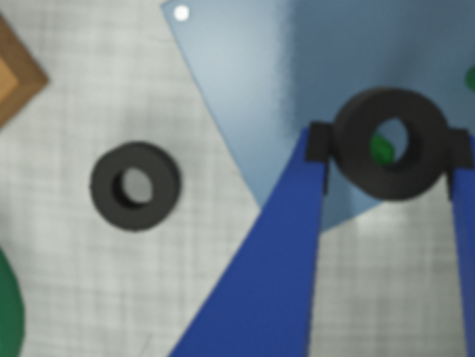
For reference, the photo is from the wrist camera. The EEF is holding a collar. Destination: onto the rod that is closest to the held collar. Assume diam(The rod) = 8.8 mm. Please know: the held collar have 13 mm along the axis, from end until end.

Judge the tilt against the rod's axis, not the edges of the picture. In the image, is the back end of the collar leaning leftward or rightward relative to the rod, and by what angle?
Rightward, 8°
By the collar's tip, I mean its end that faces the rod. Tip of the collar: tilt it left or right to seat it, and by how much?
Right by 8°
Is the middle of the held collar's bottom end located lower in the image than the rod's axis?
No
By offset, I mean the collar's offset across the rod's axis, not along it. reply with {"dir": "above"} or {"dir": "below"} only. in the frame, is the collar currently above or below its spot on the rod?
{"dir": "above"}
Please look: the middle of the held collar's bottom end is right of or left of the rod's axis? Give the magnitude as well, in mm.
0 mm
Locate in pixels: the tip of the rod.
(378, 154)
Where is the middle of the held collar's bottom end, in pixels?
(382, 139)
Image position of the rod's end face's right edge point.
(395, 154)
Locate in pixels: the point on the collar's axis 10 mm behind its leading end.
(394, 144)
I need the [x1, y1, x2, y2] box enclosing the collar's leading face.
[329, 86, 433, 192]
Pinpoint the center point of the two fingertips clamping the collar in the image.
(388, 140)
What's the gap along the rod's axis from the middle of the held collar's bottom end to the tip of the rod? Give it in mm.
Unclear when looking along the axis: about 0 to 14 mm. A look from the side would help.
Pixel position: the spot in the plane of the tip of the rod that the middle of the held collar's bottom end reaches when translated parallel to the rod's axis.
(379, 137)
